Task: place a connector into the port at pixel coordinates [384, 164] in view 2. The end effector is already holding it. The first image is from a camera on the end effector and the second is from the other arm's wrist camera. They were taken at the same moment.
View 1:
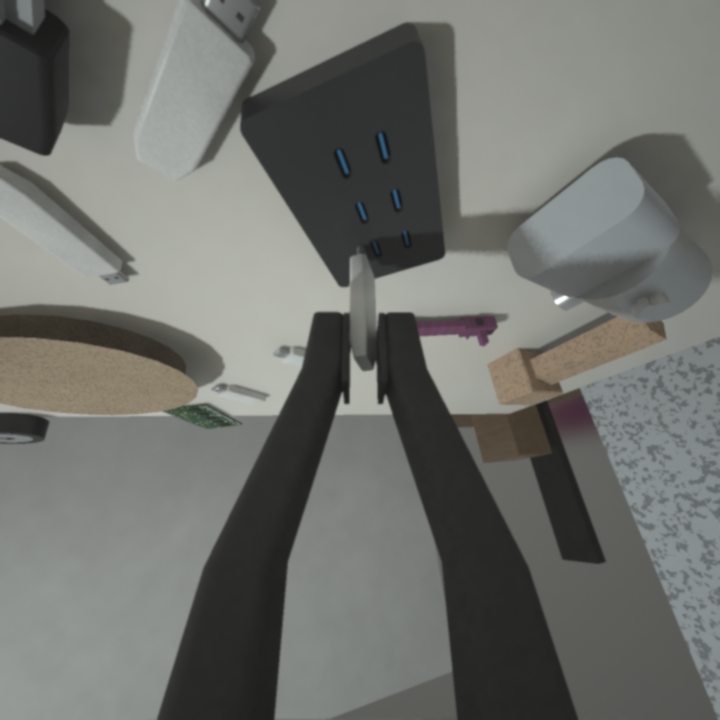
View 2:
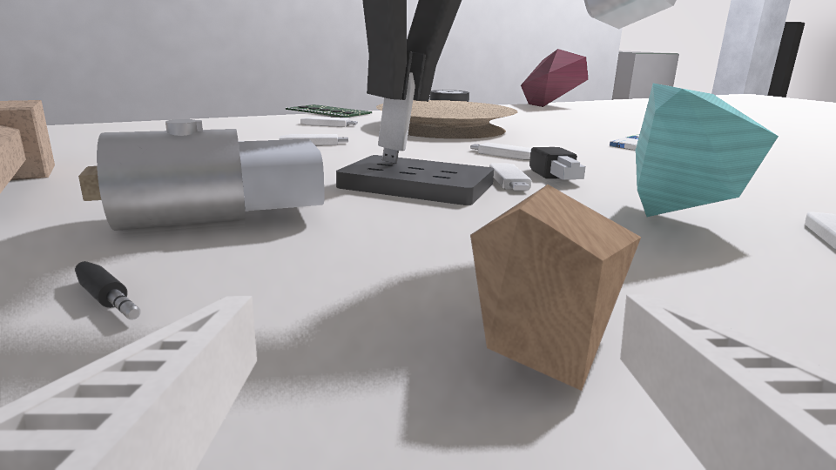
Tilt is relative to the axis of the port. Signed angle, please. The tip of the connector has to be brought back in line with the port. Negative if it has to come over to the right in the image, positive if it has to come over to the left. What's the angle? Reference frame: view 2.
-7.6°

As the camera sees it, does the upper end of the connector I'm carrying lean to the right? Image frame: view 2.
Yes

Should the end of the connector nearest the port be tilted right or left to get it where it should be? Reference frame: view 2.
right

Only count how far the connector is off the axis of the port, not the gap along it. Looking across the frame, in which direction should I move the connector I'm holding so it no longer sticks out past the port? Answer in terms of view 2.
To the left.

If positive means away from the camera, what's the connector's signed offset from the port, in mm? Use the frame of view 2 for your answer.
+4.4 mm

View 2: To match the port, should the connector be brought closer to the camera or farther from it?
Closer

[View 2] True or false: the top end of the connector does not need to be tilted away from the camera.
True

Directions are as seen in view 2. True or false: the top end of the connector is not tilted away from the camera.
False

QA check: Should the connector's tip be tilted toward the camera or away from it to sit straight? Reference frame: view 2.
The tip should be tilted 1.6° away from the camera.
